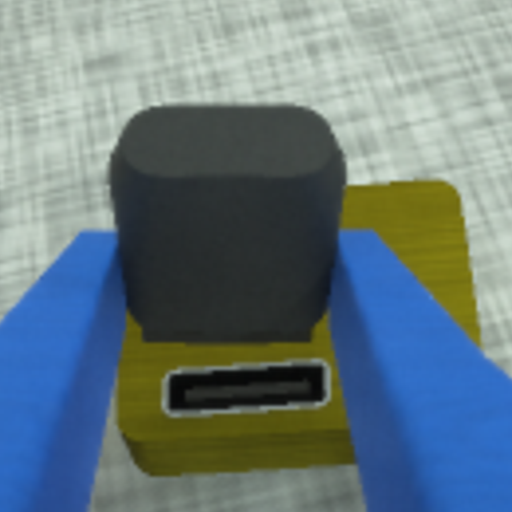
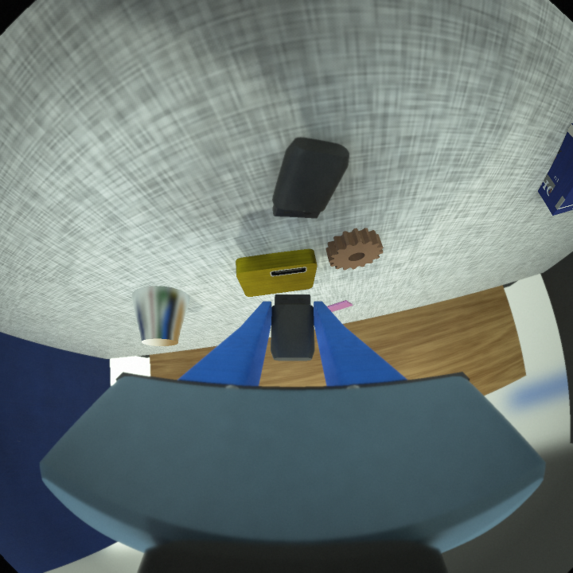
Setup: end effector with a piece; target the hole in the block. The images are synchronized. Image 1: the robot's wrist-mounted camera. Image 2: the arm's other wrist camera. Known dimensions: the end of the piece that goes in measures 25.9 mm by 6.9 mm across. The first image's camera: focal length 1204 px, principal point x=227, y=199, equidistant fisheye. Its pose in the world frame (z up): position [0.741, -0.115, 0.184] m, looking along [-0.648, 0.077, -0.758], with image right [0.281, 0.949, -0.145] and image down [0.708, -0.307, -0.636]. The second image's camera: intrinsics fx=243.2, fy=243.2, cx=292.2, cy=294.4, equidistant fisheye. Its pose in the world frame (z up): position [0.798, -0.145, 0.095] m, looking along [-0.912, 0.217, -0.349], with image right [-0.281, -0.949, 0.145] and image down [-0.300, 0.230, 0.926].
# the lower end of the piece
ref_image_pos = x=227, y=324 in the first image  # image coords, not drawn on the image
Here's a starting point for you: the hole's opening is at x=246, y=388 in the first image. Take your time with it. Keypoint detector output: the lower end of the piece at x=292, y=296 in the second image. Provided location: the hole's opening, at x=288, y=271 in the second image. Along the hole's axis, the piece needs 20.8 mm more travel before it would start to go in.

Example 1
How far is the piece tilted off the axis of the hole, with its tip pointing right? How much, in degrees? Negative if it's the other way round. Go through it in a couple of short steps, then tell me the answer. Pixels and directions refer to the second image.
Tip at x=292, y=296
30 mm back along its center line: x=292, y=335
If it were straight, that would be at x=298, y=336
The difference has a component of 6.0 px left
At about 1.45 px/mm, that's 6.0 / 1.45 = 4.1 mm
Its tail end leans asin(4.1 / 30) = 8° that way, so its tip points right
So: 8
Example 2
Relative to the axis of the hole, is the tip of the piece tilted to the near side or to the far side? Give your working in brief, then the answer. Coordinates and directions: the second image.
If it were straight, the piece would be seen about 70° from end-on
It's seen about 64° from end-on
Its tail end leans 70 - 64 = 6° to the near side, so its tip points to the far side
So: far side
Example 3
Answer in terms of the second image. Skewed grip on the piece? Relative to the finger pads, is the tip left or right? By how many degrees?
0°
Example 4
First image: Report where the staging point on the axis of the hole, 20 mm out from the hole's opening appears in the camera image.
x=228, y=321
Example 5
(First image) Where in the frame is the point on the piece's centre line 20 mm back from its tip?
x=227, y=255
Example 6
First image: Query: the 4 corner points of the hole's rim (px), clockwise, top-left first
x=168, y=374, x=324, y=362, x=326, y=401, x=166, y=412
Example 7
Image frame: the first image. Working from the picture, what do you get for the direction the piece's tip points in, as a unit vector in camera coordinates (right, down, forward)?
[0.00, 0.56, 0.83]
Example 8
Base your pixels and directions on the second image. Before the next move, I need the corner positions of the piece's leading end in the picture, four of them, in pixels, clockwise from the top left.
x=274, y=294, x=310, y=294, x=310, y=298, x=275, y=298
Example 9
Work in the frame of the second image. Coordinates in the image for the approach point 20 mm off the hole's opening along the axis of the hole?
x=292, y=295
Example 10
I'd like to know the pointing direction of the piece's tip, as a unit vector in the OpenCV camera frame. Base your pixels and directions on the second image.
[0.00, -0.90, 0.44]
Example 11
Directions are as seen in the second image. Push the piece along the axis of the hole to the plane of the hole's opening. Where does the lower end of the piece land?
x=288, y=271
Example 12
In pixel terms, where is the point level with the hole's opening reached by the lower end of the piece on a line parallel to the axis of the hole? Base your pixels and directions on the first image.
x=245, y=393
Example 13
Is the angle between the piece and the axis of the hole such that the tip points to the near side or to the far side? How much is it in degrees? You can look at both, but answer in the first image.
7° to the far side
